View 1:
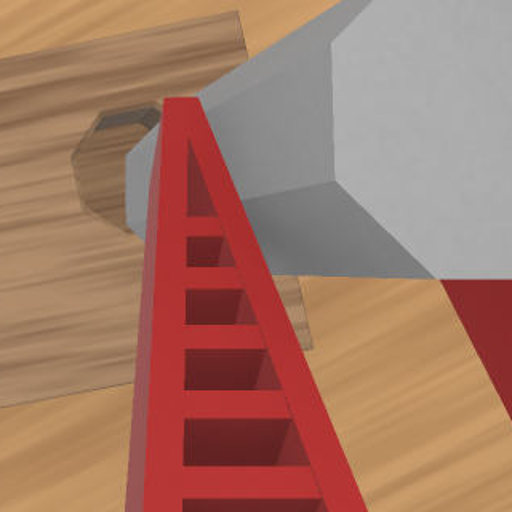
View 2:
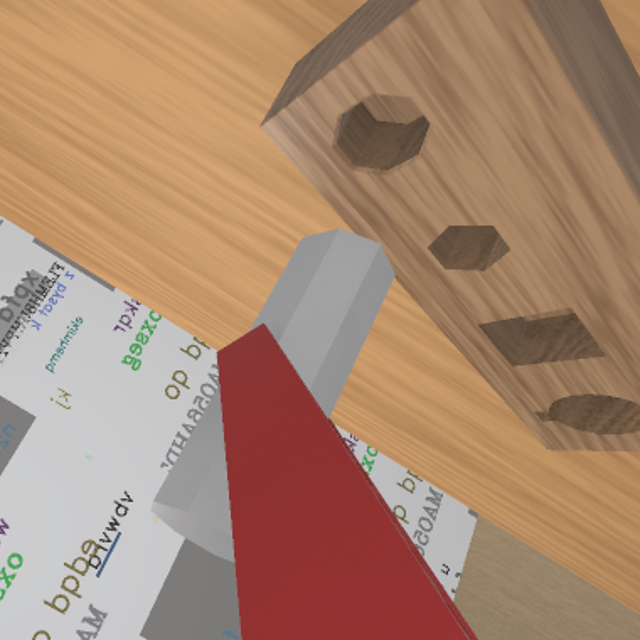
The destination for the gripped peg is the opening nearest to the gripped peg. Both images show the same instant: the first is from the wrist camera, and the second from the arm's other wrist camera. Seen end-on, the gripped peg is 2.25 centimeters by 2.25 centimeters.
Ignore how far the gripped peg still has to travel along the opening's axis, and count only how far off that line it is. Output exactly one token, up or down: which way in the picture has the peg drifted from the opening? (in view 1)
down
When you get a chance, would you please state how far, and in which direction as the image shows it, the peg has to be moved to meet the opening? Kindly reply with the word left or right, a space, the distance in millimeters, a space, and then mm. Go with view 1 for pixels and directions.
left 1.7 mm
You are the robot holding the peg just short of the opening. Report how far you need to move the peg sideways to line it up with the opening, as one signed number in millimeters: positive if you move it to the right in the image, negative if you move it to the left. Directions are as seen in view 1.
-1.7 mm
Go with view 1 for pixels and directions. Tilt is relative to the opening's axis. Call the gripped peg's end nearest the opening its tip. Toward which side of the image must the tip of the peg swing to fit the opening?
Right
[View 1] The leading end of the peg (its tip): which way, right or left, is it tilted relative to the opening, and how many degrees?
Left, 4°
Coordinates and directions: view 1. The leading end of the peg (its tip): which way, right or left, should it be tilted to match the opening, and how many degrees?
Right, 4°
